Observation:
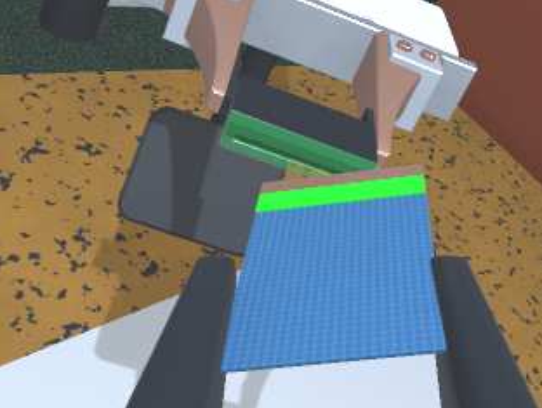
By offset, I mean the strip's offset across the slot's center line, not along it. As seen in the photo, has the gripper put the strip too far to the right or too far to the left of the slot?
It has put it too far to the right.

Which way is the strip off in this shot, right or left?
It's off to the right.

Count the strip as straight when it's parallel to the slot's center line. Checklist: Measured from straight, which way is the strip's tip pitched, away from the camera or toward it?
The tip is pitched 2.5° away from the camera.

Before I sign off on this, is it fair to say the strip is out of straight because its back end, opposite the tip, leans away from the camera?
No

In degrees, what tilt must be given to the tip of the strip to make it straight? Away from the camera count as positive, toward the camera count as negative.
-2.5°

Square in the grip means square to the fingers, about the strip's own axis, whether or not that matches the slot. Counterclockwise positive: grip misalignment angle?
+9.3°

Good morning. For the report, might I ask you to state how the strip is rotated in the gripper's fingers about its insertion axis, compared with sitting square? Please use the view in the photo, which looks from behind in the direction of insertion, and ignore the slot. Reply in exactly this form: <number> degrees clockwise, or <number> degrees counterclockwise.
9.3 degrees counterclockwise

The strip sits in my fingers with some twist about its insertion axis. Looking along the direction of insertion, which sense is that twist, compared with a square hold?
Counterclockwise

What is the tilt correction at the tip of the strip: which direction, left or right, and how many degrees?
Left, 2.7°

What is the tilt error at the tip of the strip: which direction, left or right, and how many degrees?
Right, 2.7°

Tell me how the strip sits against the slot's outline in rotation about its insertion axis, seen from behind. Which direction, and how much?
Counterclockwise, 32.5 degrees

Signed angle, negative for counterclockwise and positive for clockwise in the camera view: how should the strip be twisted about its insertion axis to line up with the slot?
32.5°

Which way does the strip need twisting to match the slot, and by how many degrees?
Clockwise, 32.5°

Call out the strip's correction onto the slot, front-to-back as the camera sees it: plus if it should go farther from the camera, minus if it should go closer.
+12.7 mm
